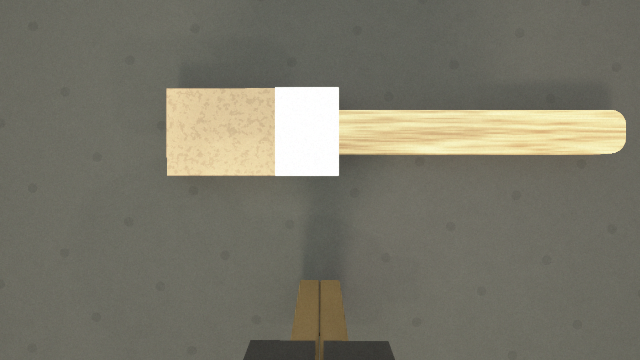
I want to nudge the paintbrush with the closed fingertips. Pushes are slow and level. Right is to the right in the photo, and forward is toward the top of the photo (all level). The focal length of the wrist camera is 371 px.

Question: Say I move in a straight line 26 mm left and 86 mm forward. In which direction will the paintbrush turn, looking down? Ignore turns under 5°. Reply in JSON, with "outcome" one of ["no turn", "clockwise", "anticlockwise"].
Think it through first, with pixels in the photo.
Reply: The push goes from (319, 305) to (258, 106).
In the photo, it goes mostly up.
The center of mass is at (357, 133).
The push's line passes left of the center of mass.
Pushing up, left of the center of mass, turns it clockwise.
Answer: {"outcome": "clockwise"}

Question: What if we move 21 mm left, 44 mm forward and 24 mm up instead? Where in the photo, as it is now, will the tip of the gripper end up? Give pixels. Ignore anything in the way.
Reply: (263, 209)

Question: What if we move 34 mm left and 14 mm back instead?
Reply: (240, 337)

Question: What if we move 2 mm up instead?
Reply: (319, 307)

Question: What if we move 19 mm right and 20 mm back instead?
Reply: (363, 351)
